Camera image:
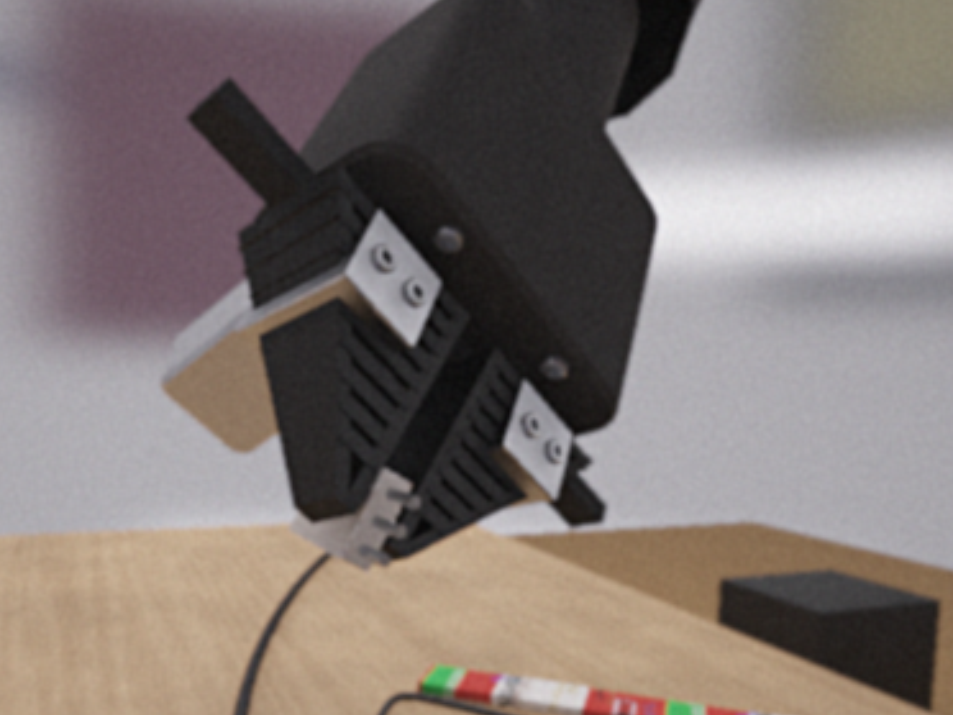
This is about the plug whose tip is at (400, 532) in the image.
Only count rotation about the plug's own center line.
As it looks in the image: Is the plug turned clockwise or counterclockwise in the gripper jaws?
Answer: Counterclockwise
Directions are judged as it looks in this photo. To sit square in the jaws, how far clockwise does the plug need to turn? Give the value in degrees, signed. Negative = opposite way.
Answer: 12
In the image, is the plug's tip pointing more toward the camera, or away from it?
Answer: Toward
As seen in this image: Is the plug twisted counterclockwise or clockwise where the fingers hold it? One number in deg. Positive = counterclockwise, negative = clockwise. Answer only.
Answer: 12
